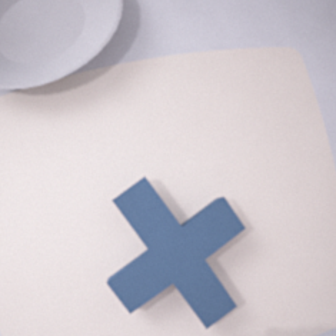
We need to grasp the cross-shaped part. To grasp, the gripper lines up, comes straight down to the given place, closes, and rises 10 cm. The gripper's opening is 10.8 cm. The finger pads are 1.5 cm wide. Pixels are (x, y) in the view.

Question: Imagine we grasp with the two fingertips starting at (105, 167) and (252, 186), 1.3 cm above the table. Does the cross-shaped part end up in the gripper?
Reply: No
